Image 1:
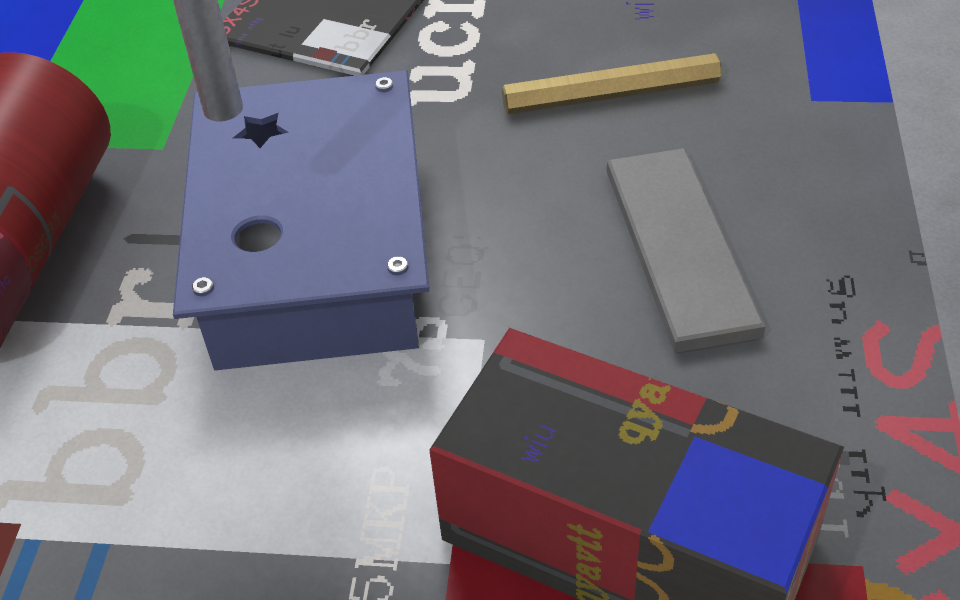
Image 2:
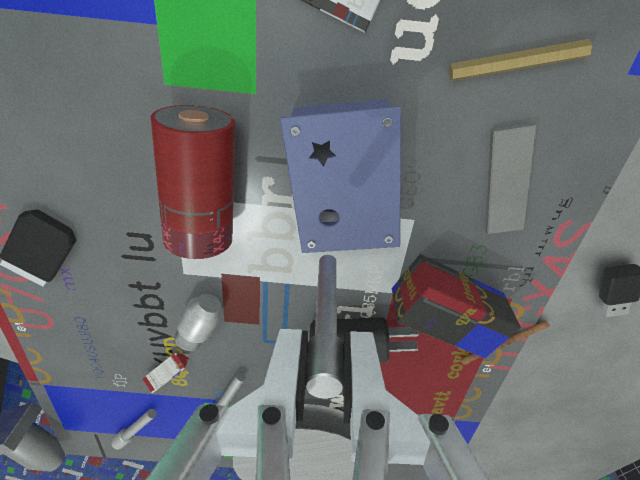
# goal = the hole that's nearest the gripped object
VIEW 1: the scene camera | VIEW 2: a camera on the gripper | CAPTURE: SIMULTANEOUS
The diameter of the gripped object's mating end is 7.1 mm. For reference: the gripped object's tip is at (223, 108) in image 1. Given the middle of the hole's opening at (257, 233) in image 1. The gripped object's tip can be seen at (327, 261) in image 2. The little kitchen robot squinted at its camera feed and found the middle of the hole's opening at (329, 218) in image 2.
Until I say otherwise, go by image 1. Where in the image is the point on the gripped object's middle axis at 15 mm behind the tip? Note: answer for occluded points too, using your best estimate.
(205, 37)
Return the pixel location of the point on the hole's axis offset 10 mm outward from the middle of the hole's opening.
(247, 195)
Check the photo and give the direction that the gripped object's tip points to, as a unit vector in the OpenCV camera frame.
[0.05, 0.68, 0.74]
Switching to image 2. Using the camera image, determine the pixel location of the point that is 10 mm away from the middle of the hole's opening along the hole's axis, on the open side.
(328, 230)
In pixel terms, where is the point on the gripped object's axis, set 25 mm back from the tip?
(326, 305)
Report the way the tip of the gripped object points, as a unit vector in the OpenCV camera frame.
[0.03, -0.57, 0.82]
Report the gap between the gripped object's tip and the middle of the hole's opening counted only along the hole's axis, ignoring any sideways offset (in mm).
31.6
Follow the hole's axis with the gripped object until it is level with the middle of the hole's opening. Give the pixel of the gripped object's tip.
(329, 220)
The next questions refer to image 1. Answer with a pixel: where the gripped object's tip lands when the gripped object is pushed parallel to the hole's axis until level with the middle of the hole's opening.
(256, 236)
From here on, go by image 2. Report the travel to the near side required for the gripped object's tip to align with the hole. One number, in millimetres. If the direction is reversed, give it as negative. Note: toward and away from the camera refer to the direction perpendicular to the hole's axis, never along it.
+0.8
